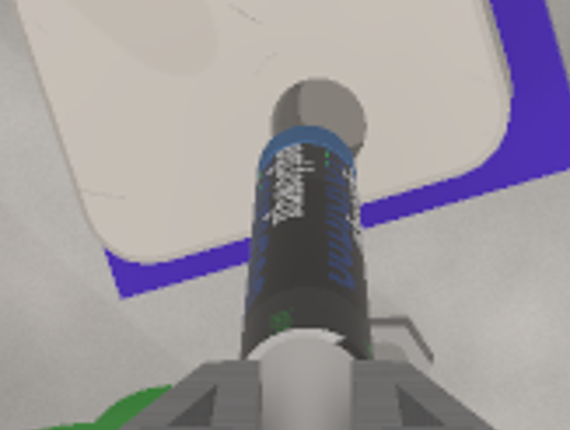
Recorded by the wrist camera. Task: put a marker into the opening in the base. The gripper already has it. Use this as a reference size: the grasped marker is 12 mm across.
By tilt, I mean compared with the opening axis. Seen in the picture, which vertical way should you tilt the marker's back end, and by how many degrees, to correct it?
Up, 8.6°
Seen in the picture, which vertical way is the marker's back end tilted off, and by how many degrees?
Down, 8.6°
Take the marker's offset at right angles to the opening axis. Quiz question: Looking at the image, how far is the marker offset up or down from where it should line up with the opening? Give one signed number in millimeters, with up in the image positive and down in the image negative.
-3.9 mm
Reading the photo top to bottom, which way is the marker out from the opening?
Toward the bottom
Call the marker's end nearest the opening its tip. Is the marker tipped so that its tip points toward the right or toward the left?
Its tip points toward the left.
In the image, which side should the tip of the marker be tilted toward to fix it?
Right
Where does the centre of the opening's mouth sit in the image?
(318, 126)
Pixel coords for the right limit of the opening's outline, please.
(366, 127)
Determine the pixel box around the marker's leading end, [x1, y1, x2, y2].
[265, 130, 347, 208]
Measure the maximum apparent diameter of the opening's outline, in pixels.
97 px
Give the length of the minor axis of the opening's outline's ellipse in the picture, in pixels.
94 px
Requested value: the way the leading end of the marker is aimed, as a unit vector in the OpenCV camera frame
[0.00, -0.36, 0.93]
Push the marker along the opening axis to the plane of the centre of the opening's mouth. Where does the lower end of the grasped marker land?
(318, 156)
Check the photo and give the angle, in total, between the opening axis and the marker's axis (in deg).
11.4°
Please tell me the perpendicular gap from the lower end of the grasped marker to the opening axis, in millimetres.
3.9 mm
